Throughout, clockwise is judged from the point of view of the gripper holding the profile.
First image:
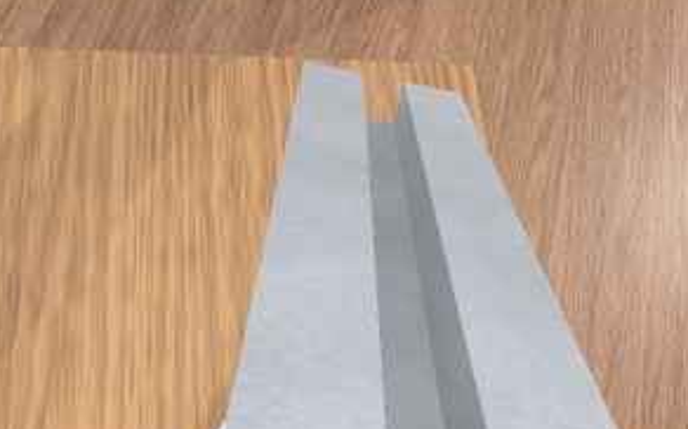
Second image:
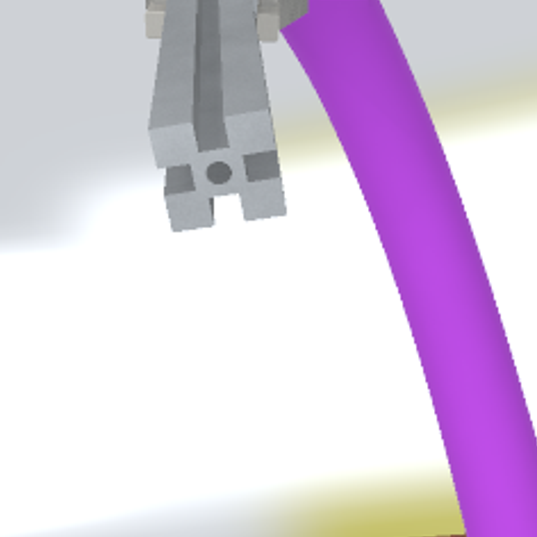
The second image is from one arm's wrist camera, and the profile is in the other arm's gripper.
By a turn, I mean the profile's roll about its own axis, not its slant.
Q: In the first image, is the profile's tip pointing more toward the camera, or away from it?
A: Away
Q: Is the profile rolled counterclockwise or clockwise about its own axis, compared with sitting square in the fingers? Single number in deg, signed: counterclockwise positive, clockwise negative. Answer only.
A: -11
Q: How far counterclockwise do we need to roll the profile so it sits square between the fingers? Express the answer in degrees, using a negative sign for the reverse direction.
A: 11
